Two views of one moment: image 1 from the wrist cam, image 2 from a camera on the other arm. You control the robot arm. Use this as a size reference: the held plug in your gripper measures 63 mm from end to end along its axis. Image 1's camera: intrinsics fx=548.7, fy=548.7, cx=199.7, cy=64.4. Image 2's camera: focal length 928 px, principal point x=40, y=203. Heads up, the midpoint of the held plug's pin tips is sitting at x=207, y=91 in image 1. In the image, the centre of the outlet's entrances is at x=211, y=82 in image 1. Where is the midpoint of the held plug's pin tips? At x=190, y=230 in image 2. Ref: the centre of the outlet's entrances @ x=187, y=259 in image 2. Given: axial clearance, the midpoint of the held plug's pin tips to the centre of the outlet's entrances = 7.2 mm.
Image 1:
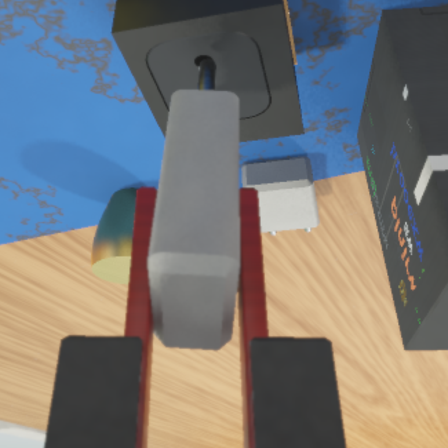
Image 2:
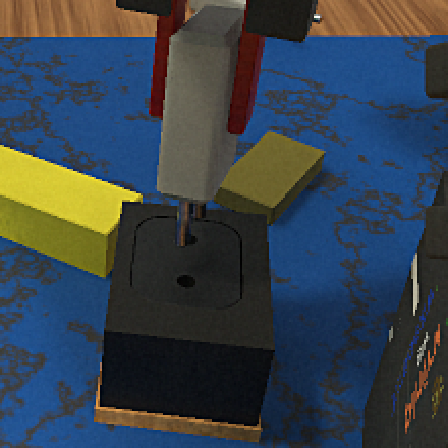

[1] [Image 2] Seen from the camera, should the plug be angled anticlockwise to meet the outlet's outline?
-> Yes
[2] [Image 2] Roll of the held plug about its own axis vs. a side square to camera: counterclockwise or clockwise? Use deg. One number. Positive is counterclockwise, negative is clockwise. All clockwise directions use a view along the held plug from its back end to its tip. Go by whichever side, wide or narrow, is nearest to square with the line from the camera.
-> -11
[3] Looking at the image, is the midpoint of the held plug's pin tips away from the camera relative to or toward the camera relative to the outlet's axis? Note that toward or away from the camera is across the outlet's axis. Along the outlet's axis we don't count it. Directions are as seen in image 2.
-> away
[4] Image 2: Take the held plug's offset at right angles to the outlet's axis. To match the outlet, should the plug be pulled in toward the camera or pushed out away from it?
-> Pulled in
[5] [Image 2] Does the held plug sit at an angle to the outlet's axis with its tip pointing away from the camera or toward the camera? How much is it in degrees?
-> toward, 10°
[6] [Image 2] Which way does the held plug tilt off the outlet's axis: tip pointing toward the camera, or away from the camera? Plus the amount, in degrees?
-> toward, 10°
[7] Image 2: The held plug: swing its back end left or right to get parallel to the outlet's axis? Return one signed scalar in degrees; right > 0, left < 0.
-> +1
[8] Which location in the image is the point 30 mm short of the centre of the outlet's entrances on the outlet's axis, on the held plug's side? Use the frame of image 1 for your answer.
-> x=212, y=172
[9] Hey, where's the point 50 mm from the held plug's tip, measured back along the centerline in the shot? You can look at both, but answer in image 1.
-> x=196, y=251
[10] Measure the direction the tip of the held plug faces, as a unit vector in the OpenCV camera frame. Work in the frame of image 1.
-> [0.05, -0.62, 0.78]
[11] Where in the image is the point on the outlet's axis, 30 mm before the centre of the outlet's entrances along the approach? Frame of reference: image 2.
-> x=198, y=177
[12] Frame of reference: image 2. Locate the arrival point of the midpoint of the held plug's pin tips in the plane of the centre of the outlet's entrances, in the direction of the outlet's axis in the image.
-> x=187, y=248
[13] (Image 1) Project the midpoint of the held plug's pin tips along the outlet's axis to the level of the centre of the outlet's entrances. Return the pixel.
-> x=207, y=71
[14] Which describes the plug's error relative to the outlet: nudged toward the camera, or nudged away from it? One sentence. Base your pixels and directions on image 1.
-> It's nudged toward the camera.
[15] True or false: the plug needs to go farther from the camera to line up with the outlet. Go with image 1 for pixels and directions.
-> True
